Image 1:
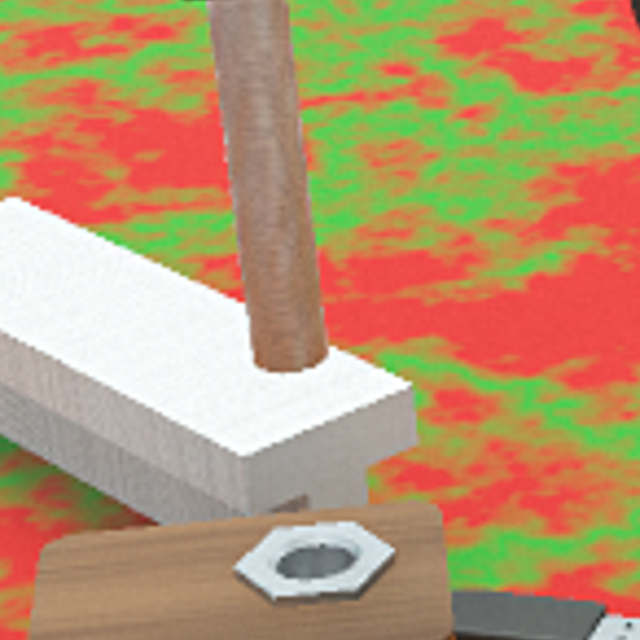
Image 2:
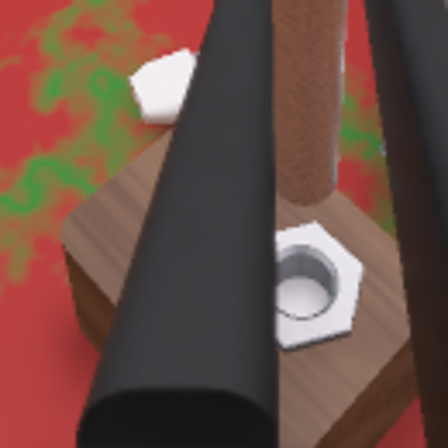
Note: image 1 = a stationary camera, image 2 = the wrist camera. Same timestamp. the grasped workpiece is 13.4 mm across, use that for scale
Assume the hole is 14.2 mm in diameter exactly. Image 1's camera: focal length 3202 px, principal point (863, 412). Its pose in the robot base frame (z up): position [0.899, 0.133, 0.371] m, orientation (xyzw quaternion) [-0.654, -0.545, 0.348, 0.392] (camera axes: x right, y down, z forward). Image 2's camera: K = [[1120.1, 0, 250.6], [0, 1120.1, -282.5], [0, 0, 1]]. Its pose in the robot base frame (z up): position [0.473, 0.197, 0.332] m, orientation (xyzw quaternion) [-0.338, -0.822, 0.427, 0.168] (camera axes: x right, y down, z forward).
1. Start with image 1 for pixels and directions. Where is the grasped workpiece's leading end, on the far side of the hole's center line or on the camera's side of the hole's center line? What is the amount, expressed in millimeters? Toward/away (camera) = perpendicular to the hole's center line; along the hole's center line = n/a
0.0 mm

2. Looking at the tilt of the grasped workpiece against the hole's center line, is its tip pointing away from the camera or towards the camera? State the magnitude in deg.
0°

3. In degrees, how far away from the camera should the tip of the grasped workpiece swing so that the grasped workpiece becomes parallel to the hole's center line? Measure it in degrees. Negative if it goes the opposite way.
0
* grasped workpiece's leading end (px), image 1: (290, 357)
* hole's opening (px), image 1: (314, 556)
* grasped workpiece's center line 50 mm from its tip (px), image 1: (258, 93)
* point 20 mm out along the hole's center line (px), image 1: (303, 460)
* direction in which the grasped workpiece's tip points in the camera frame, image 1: [0.03, 0.89, 0.45]
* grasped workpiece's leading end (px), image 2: (304, 175)
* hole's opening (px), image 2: (301, 281)
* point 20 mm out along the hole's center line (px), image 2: (302, 231)
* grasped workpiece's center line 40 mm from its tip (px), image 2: (307, 46)
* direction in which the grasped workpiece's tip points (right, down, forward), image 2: [0.01, 0.82, 0.58]
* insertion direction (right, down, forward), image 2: [0.01, 0.82, 0.58]
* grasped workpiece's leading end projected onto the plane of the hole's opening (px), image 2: (301, 281)
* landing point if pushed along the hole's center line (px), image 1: (314, 556)
